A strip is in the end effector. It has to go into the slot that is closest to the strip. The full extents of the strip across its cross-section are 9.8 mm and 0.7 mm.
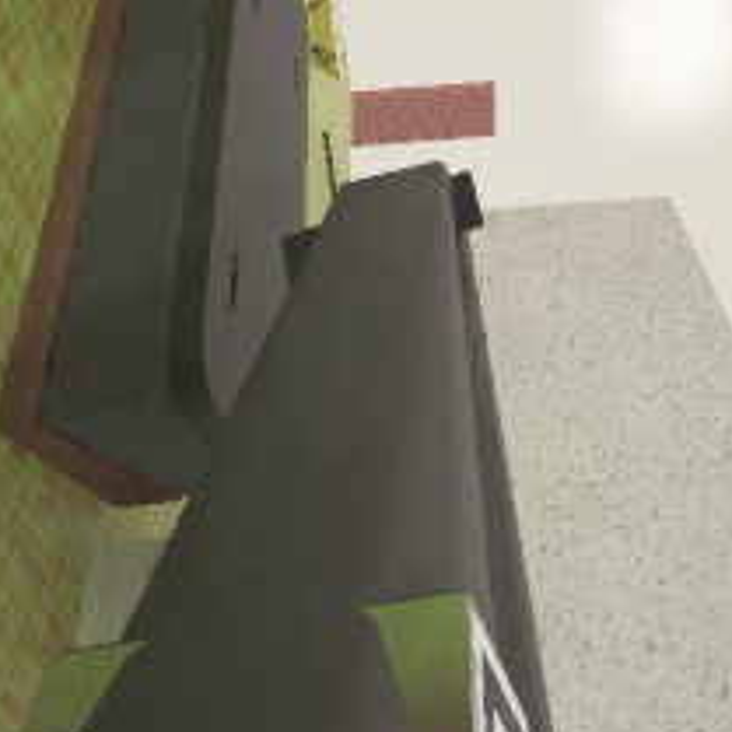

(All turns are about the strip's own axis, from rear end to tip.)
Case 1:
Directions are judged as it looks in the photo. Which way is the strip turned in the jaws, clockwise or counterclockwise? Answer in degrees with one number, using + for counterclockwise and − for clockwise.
32

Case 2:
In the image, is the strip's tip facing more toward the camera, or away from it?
away

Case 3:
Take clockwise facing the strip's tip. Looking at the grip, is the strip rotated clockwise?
yes

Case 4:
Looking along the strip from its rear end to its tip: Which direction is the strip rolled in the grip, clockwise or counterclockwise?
counterclockwise

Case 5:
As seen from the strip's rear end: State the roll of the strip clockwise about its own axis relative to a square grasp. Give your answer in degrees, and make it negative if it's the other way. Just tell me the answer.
-32
